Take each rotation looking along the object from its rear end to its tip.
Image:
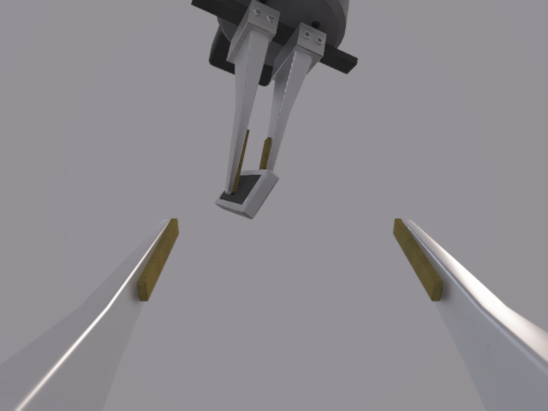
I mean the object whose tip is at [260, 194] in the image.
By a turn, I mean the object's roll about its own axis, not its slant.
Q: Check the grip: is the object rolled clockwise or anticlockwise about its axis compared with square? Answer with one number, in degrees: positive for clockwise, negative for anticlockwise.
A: -17
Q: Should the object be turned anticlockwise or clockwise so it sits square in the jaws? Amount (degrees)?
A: clockwise, 17°
